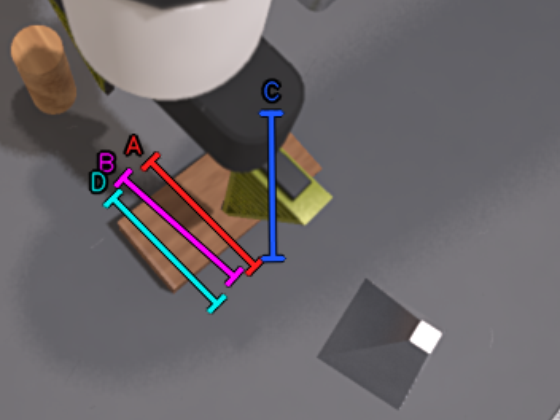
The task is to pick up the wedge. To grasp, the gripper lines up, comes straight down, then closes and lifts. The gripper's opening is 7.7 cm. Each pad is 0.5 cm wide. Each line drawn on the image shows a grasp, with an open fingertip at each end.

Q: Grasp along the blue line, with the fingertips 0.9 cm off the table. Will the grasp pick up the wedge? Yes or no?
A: No
